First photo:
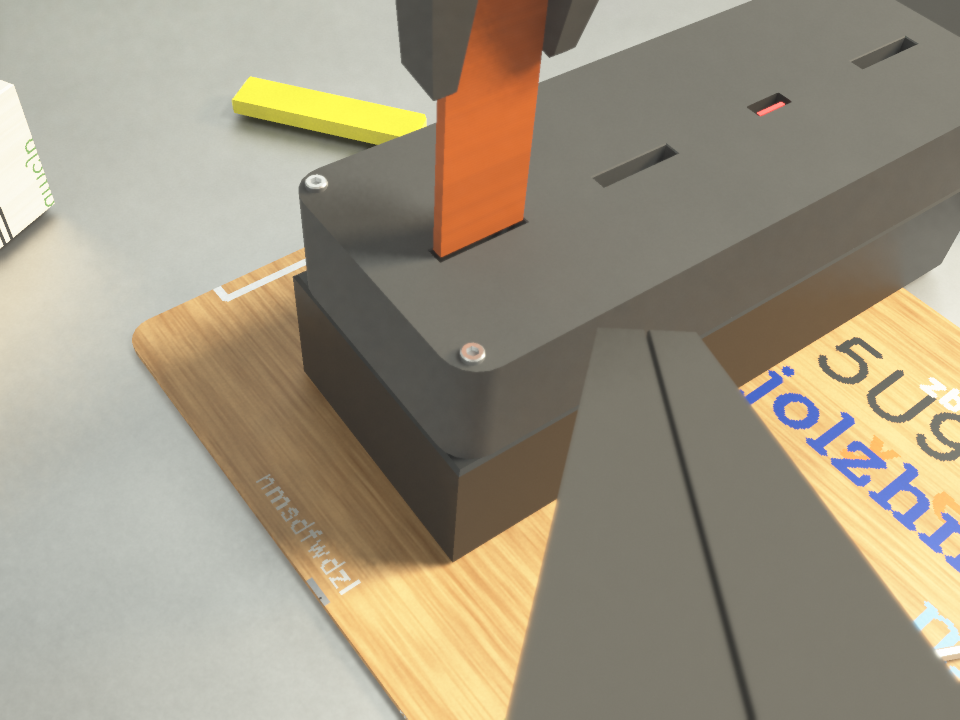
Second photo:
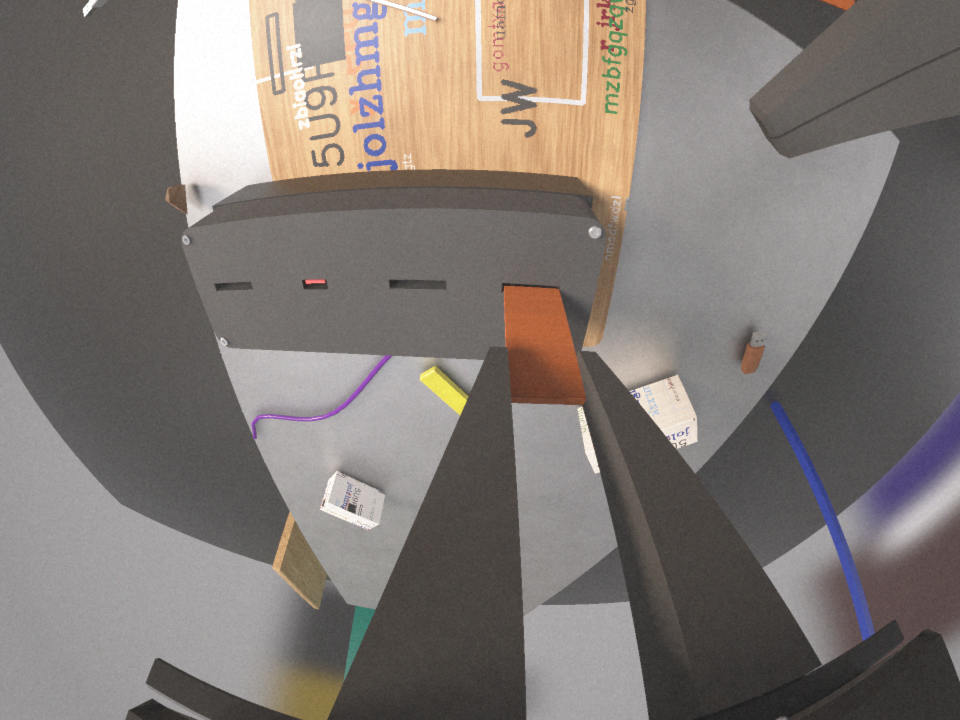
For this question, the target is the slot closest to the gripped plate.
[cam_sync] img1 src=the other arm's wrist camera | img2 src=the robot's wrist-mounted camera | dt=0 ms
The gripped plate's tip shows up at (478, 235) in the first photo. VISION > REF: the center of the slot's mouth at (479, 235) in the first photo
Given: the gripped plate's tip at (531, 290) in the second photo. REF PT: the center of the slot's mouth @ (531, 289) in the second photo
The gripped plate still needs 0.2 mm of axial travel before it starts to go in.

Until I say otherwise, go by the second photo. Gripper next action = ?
It's lined up and straight, so guide it straight in.
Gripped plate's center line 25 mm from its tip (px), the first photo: (485, 145)
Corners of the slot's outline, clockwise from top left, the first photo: (429, 250), (515, 211), (527, 221), (440, 261)
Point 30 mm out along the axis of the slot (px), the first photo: (487, 126)
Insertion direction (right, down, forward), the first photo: [-0.05, 0.65, 0.76]
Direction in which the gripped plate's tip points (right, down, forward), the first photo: [-0.05, 0.65, 0.76]
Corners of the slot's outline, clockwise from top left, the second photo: (502, 283), (560, 287), (559, 295), (501, 292)
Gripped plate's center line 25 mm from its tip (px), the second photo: (536, 324)
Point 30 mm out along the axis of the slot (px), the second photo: (537, 332)
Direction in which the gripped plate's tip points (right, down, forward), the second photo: [0.03, -0.65, 0.76]
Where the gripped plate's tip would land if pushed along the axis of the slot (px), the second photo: (531, 289)
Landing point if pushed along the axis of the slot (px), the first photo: (478, 235)
